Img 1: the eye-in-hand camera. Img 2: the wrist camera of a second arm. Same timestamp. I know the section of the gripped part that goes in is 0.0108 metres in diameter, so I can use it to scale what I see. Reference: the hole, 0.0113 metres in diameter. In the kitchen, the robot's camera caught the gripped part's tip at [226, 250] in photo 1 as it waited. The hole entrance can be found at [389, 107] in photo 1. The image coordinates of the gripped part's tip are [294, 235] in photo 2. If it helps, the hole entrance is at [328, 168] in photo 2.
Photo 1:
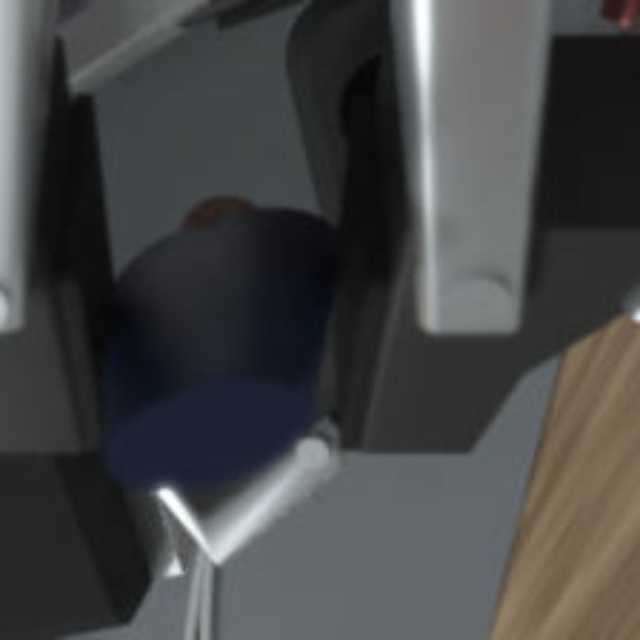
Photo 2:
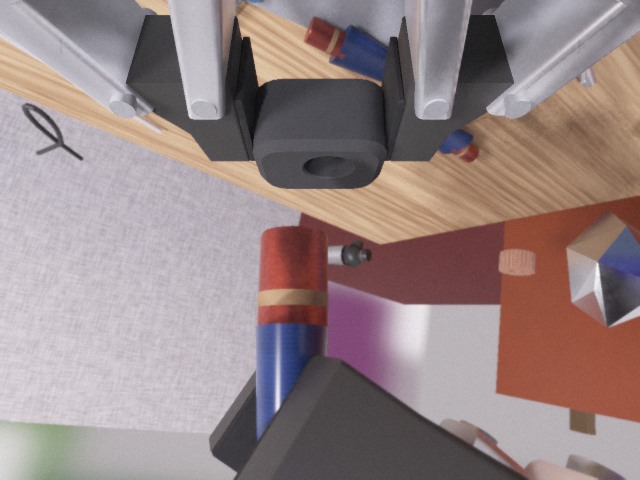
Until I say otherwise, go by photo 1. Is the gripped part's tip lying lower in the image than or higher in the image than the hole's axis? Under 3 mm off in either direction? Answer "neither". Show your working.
Leading end at [226, 250], hole at [389, 107]
Gap along the axis ≈ 21.9 mm
Pushed straight in, it lands at [227, 220]
Its miss has a component of 112.7 px down in the image
Scale that way ≈ 9.31 px/mm
Offset = 112.7 / 9.31 = 12.1 mm
=> lower

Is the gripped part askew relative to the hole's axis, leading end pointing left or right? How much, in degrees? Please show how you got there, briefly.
Leading end at [226, 250]
50 mm back along its center line: [212, 382]
If it were straight, that would be at [221, 381]
The difference has a component of 9.1 px left
At about 15.36 px/mm, that's 9.1 / 15.36 = 0.6 mm
Its tail end leans asin(0.6 / 50) = 1° that way, so its leading end points right
=> right, 1°

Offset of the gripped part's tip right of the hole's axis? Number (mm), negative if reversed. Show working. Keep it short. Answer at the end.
Leading end at [226, 250], hole at [389, 107]
Gap along the axis ≈ 21.9 mm
Pushed straight in, it lands at [227, 220]
Its miss has a component of 158.1 px left
Scale that way ≈ 8.46 px/mm
Offset = 158.1 / 8.46 = 18.7 mm
=> -18.7
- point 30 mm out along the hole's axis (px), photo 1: [429, 126]
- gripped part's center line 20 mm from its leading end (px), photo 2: [292, 364]
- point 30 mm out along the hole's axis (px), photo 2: [329, 299]
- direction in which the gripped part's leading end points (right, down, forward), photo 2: [0.00, -0.96, 0.27]
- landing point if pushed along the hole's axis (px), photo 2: [296, 115]

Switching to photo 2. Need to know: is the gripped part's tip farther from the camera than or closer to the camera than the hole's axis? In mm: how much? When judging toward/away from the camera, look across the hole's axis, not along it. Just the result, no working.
closer, 21.3 mm

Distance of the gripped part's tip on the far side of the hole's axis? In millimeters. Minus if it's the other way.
-21.3
